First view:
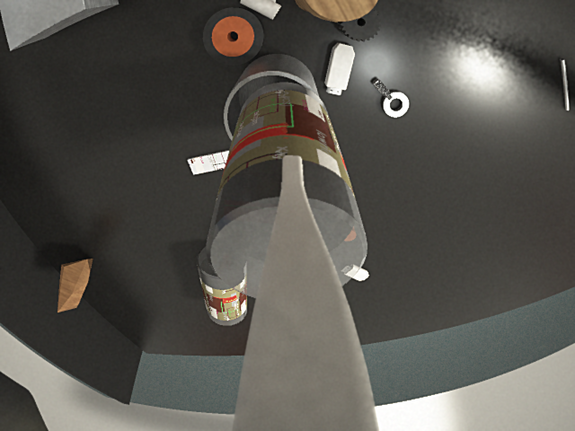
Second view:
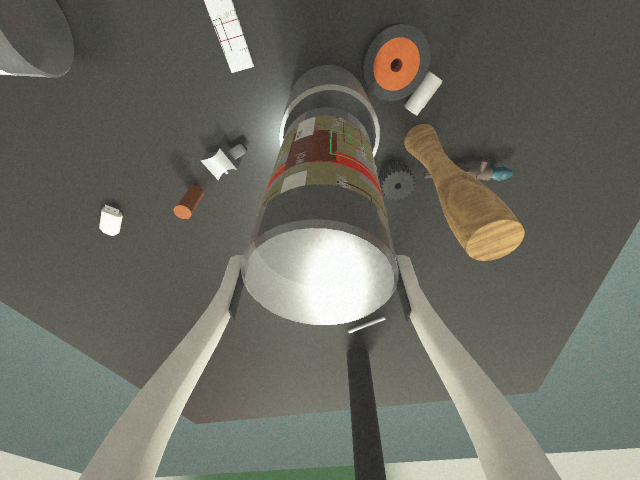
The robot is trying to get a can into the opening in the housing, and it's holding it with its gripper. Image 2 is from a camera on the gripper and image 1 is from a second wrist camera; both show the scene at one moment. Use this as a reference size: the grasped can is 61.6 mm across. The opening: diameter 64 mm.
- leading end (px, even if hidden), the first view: (283, 123)
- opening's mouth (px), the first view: (273, 119)
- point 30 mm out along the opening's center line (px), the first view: (270, 138)
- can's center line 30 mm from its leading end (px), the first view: (284, 144)
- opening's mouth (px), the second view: (329, 141)
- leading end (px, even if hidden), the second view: (326, 152)
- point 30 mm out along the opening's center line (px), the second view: (330, 159)
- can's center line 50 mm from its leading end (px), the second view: (324, 190)
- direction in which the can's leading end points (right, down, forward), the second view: [0.04, -0.67, 0.74]
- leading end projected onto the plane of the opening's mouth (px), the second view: (326, 151)
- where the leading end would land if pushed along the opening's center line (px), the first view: (283, 122)
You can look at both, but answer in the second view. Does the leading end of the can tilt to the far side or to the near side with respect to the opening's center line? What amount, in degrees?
near side, 1°
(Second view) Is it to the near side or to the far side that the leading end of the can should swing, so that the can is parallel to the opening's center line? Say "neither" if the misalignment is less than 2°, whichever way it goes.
neither
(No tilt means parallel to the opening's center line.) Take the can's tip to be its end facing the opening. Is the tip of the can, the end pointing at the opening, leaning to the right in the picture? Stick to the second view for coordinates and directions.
Yes
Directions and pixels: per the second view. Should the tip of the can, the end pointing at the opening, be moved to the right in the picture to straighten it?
No
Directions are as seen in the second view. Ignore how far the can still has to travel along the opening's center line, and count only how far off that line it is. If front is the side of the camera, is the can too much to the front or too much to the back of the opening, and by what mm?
Too much to the back, 7.4 mm.
